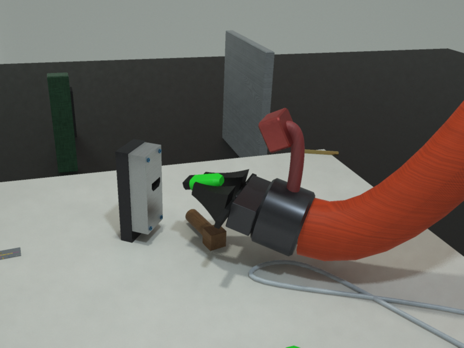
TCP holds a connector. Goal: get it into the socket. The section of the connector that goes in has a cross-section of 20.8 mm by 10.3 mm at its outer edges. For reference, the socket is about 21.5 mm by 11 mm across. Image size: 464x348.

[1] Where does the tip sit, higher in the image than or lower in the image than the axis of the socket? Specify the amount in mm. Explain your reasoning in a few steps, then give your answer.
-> Tip at x=186, y=183, socket at x=156, y=184
Gap along the axis ≈ 38.6 mm
Pushed straight in, it lands at x=155, y=177
Its miss has a component of 7.2 px toward the top of the picture
Scale that way ≈ 0.87 px/mm
Offset = 7.2 / 0.87 = 8.3 mm
Answer: Higher, 8.3 mm
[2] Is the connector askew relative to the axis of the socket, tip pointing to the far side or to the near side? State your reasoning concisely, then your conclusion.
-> If it were straight, the connector would be seen about 69° from end-on
It's seen about 64° from end-on
Its rear end leans 69 - 64 = 5° to the near side, so its tip points to the far side
Answer: Far side
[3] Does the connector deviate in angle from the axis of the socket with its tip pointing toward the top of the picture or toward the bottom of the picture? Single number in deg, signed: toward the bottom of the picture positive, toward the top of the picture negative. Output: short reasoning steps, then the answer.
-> Tip at x=186, y=183
30 mm back along its center line: x=211, y=181
If it were straight, that would be at x=211, y=187
The difference has a component of 6.0 px toward the top of the picture
At about 0.9 px/mm, that's 6.0 / 0.9 = 6.7 mm
Its rear end leans asin(6.7 / 30) = 13° that way, so its tip points toward the bottom of the picture
Answer: 13
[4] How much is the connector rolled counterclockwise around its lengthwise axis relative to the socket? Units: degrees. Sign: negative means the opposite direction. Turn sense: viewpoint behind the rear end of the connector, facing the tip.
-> 0
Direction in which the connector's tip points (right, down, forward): [-0.93, 0.06, 0.36]
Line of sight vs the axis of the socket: 66 deg
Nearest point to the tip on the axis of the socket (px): x=186, y=190
